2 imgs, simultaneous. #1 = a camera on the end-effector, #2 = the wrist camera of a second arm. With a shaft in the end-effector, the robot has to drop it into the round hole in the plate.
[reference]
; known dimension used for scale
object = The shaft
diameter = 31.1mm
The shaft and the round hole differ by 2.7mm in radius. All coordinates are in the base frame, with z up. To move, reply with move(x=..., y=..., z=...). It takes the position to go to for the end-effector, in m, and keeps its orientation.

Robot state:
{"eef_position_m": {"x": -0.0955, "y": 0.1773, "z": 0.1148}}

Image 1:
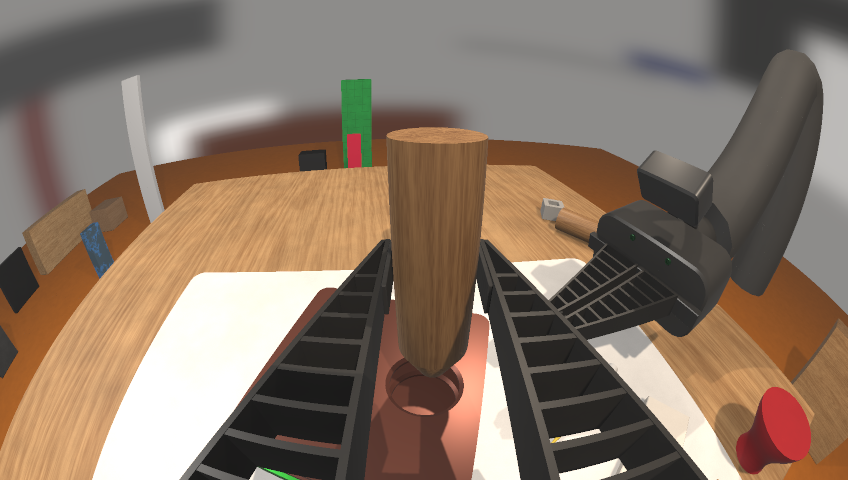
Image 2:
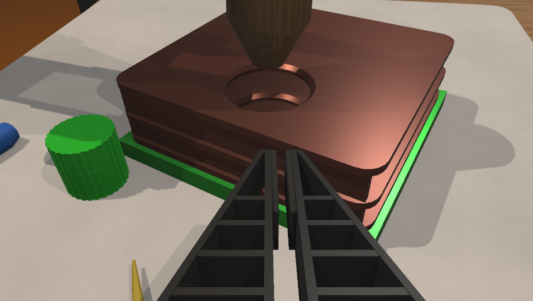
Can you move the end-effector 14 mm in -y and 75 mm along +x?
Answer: move(x=-0.0205, y=0.1633, z=0.1148)
